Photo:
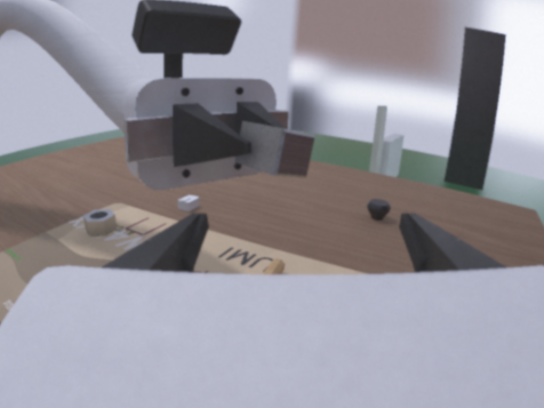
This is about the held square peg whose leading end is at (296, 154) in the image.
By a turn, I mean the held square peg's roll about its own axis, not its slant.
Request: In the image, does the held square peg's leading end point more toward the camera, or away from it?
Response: Toward

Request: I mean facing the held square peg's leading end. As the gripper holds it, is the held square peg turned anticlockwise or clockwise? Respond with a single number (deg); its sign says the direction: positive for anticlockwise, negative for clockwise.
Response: -11

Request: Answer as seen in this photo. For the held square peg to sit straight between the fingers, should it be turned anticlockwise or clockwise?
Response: Anticlockwise
